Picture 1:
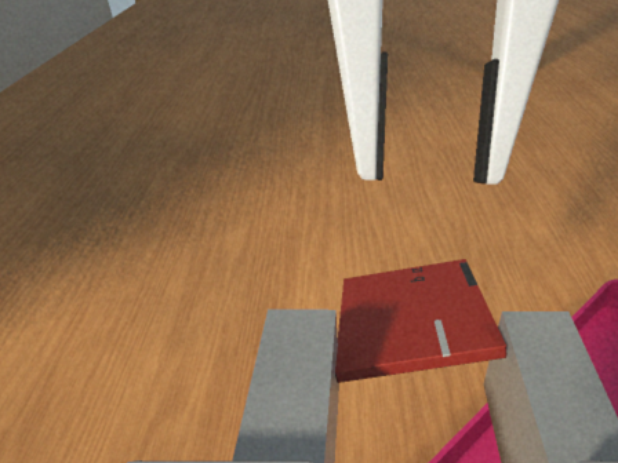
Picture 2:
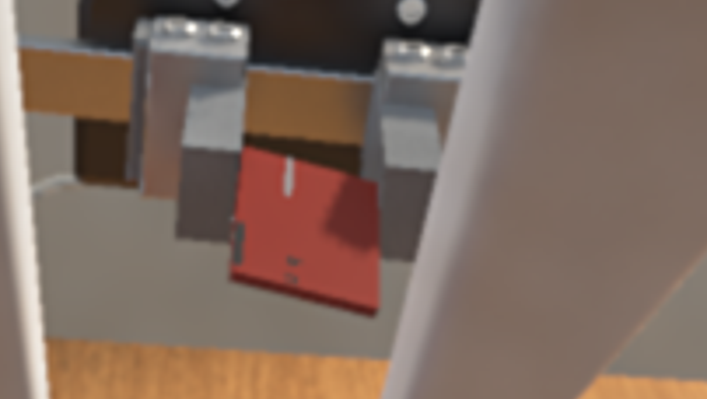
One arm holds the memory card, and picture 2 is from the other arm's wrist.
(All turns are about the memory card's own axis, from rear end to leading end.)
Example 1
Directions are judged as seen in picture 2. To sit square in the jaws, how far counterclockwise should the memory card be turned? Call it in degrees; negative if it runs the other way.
11

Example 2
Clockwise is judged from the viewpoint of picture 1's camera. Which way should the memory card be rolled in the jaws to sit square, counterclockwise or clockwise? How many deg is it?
Clockwise, 11 degrees

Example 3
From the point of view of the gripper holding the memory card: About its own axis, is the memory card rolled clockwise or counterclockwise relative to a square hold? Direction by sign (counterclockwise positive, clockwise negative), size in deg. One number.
11
